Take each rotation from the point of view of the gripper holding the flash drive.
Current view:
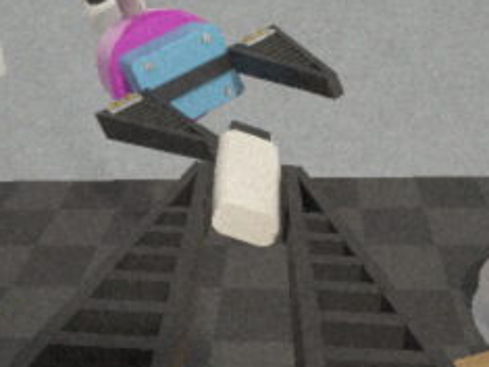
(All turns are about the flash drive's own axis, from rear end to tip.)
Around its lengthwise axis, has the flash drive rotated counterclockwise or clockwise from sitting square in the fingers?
clockwise

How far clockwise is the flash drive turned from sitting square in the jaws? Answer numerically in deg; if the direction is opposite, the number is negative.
18
